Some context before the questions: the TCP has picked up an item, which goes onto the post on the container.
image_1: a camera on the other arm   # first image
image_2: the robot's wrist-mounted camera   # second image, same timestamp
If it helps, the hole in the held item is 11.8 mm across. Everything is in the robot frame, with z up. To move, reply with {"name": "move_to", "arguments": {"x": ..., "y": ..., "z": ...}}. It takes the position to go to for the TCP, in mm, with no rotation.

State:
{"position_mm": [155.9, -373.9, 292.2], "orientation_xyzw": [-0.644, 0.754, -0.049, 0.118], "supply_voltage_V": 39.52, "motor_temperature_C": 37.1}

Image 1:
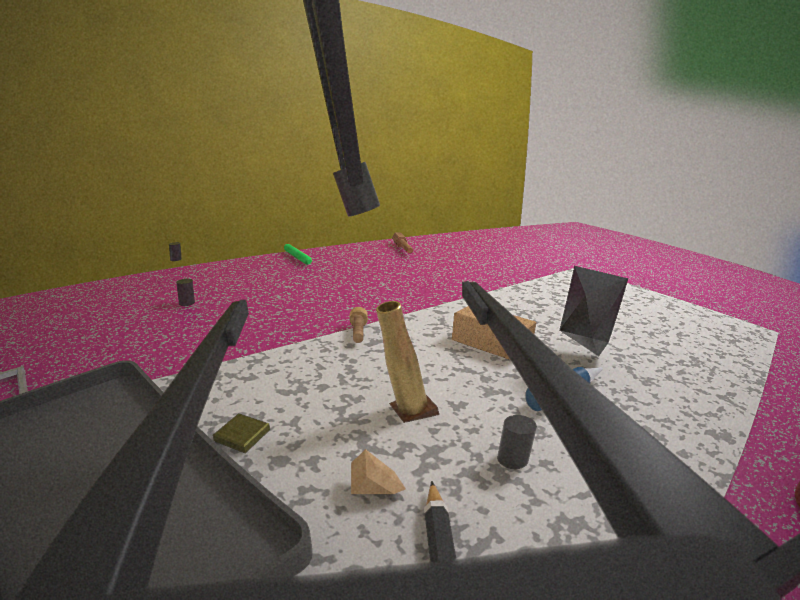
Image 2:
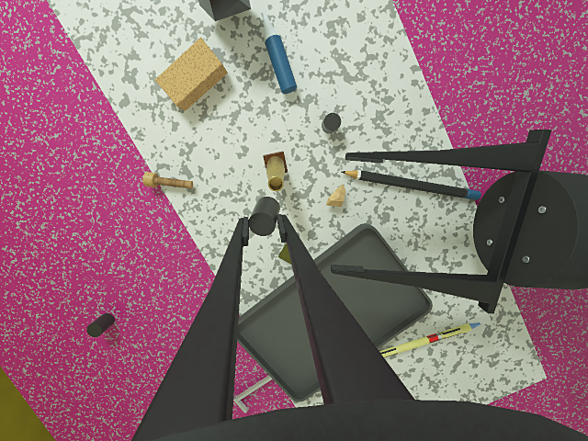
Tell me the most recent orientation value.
[-0.644, 0.754, -0.049, 0.118]
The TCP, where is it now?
[155.9, -373.9, 292.2]
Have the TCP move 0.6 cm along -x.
{"name": "move_to", "arguments": {"x": 149.9, "y": -373.9, "z": 292.2}}
